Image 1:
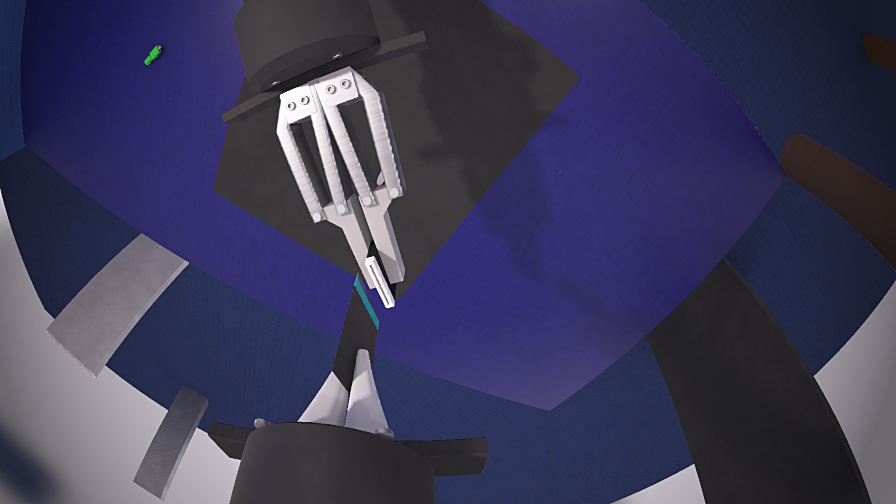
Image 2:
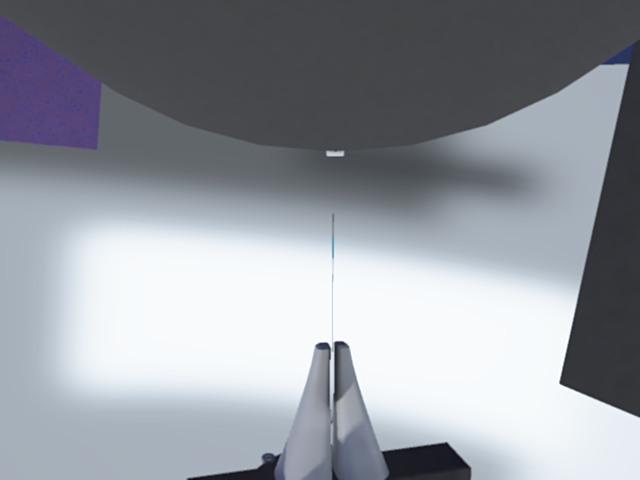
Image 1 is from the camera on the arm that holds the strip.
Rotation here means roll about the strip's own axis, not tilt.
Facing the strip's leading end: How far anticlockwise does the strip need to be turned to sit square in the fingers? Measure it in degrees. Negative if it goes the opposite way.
16

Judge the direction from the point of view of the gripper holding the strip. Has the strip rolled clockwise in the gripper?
No

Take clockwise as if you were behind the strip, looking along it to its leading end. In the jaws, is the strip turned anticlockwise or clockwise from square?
Anticlockwise

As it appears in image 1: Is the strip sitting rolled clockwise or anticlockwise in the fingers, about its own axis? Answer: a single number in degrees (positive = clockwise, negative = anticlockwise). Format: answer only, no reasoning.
-16
